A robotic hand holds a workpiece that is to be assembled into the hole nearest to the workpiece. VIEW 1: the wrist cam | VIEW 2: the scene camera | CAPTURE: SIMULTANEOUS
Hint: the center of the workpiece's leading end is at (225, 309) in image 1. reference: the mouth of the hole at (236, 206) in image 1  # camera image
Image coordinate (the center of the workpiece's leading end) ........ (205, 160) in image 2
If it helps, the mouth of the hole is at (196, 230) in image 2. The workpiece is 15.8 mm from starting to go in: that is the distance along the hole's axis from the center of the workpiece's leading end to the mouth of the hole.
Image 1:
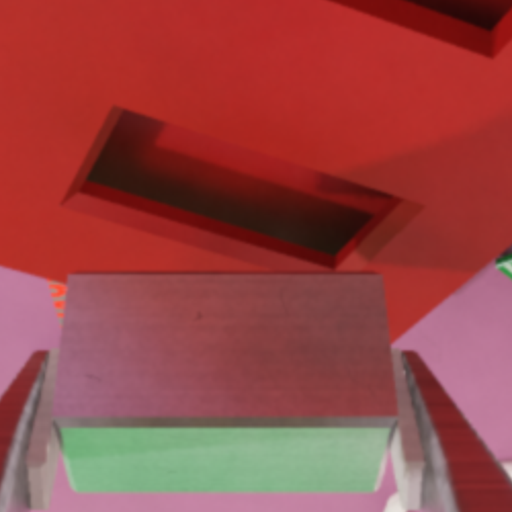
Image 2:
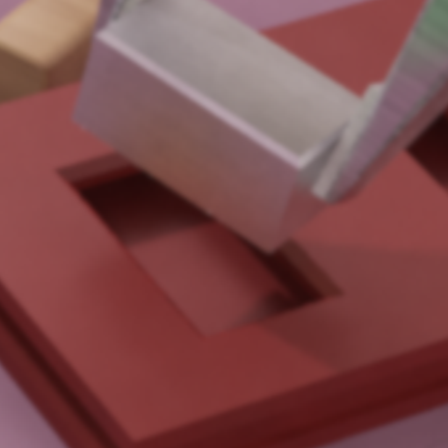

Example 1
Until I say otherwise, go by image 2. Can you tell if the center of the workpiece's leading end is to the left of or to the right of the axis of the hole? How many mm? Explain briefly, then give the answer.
Leading end at (205, 160), hole at (196, 230)
Gap along the axis ≈ 15.8 mm
Pushed straight in, it lands at (192, 233)
Its miss has a component of 3.4 px left
Scale that way ≈ 6.13 px/mm
Offset = 3.4 / 6.13 = 0.6 mm
=> 0.6 mm left
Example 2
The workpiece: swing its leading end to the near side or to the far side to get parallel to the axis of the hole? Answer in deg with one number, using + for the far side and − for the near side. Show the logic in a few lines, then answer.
If it were straight, the workpiece would be seen about 51° from end-on
It's seen about 49° from end-on
Its rear end leans 51 - 49 = 2° to the near side, so its leading end points to the far side
=> -2
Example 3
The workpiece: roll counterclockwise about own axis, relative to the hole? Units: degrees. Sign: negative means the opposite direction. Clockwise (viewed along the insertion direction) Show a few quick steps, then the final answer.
Across its leading end, its midline runs from (113, 99) to (301, 224)
Matched to the hole, that would run from (144, 85) to (269, 239)
So it's rolled about 21° counterclockwise
=> +21
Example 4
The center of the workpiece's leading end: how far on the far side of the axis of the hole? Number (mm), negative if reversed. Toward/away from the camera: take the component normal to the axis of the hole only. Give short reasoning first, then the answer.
Image 2: leading end at (205, 160), hole at (196, 230)
Image 1: leading end at (225, 309), hole at (236, 206)
Let g be the gap along the axis, d the offset away from image 2's camera, and s the offset to the right in image 2
s ≈ -0.6 mm
In image 2 it looks 11.5 mm out along the axis: 0.77 g + 0.64 d = 11.5
In image 1 it looks 13.8 mm out along the axis: 0.84 g - 0.46 d - 0.29 s = 13.8
Solving: g = 15.7 mm, d = -0.9 mm
=> -0.9
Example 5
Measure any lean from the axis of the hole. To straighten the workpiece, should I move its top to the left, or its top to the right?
Top to the left
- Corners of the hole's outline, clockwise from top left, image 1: (122, 117), (406, 208), (334, 281), (75, 203)
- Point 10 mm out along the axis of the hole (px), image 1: (229, 267)
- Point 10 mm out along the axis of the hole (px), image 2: (204, 184)
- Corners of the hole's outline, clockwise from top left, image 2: (69, 173), (186, 138), (328, 289), (206, 328)
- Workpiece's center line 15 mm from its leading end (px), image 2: (227, 92)
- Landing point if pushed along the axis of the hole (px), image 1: (236, 210)
